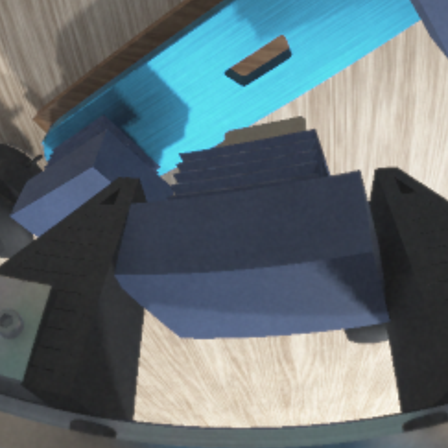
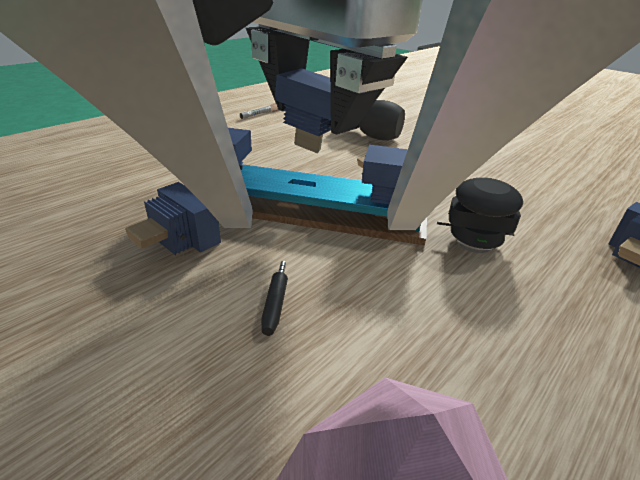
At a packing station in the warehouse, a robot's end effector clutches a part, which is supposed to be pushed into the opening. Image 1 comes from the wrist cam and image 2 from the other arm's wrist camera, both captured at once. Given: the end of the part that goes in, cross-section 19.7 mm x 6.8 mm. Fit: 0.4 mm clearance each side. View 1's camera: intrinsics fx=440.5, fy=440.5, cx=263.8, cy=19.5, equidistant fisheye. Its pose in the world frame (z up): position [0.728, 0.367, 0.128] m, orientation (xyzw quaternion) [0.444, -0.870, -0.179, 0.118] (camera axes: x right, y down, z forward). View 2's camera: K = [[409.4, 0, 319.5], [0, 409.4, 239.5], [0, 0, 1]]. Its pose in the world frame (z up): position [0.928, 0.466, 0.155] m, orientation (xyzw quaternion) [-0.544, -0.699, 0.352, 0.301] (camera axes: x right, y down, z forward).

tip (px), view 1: [267, 133]
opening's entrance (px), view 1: [260, 63]
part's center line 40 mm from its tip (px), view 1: [258, 285]
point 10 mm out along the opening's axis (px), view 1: [261, 82]
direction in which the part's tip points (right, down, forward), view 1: [0.05, -0.48, 0.88]
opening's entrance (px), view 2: [302, 182]
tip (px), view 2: [308, 147]
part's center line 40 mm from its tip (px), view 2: [316, 88]
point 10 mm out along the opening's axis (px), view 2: [303, 169]
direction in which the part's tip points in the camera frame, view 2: [-0.15, 0.80, 0.59]
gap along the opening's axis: 25 mm
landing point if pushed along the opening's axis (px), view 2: [307, 180]
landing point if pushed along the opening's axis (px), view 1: [263, 78]
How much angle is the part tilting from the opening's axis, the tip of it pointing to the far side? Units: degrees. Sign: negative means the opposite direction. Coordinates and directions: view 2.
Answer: 2
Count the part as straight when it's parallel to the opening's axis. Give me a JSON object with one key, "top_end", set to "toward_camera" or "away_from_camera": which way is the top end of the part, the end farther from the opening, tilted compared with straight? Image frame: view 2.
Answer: {"top_end": "toward_camera"}
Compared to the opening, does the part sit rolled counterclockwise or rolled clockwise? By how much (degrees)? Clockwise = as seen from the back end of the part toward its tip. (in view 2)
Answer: clockwise, 18°
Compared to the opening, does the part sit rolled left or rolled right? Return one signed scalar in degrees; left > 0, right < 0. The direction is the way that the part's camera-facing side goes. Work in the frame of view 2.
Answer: 18
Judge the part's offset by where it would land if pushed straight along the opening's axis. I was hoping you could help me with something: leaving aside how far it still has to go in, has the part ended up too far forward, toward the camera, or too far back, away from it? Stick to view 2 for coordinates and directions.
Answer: back
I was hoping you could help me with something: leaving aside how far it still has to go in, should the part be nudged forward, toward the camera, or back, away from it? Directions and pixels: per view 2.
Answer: forward
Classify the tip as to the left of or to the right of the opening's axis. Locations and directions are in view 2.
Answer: right
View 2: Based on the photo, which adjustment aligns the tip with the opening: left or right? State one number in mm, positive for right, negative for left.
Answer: -3
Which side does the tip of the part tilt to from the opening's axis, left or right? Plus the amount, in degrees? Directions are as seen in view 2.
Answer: left, 6°
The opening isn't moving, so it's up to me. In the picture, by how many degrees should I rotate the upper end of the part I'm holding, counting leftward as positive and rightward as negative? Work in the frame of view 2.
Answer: 6°
